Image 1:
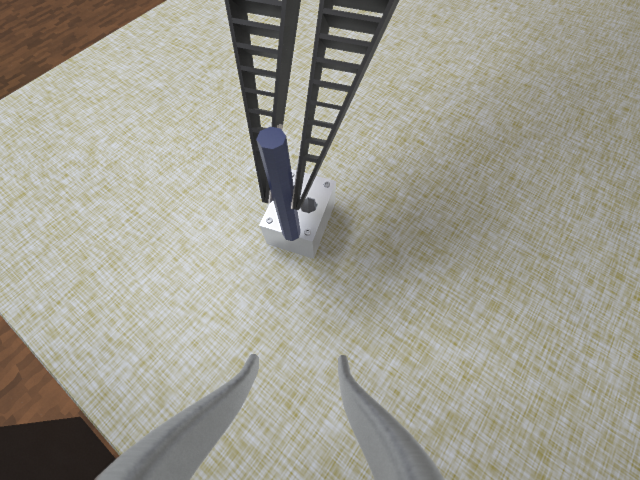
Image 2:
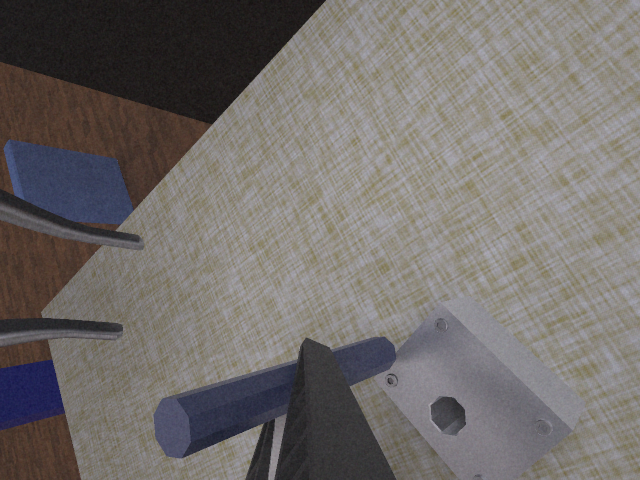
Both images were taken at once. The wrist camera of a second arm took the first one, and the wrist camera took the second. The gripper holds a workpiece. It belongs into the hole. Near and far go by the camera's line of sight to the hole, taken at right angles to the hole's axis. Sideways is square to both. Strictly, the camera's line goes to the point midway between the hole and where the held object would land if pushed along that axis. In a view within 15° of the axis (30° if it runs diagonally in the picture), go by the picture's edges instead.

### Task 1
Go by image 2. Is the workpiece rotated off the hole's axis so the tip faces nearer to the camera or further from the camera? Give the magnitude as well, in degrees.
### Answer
0°
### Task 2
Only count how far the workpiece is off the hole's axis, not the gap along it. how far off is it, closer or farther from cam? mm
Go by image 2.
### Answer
farther, 6.8 mm
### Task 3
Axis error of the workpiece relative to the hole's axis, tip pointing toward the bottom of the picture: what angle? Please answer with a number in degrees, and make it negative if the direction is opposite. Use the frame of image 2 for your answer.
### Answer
0
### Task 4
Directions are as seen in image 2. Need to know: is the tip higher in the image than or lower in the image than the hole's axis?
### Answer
higher
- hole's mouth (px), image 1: (308, 205)
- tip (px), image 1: (291, 233)
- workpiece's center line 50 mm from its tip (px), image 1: (282, 189)
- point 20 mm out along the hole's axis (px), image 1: (307, 189)
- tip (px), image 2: (381, 353)
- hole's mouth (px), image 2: (447, 415)
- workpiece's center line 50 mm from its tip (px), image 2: (290, 385)
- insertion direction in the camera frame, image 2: [0.58, 0.03, 0.81]
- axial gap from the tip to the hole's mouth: 8.1 mm
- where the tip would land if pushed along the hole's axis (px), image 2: (391, 349)
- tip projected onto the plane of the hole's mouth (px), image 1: (292, 238)
